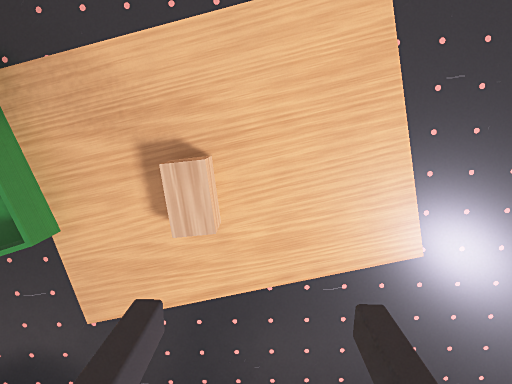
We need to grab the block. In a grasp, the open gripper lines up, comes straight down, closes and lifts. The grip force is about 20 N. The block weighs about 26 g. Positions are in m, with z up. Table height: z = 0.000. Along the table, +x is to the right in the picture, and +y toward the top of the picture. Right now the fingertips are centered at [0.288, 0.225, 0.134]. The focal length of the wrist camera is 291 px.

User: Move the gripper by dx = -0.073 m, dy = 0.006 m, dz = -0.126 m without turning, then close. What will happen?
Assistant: A finger hits the block on the way in.

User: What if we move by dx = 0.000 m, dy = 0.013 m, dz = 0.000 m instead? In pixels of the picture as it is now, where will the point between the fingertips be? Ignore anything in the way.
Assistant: [258, 282]

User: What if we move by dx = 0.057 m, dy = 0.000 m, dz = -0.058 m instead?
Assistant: [368, 248]

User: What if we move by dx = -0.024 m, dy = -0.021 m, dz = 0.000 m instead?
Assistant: [187, 369]

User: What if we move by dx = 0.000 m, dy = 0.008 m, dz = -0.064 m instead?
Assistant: [259, 228]

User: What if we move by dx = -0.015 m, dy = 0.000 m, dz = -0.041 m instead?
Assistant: [226, 260]

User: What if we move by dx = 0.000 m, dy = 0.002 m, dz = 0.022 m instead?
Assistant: [257, 367]

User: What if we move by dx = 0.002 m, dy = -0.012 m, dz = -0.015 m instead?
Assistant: [264, 321]
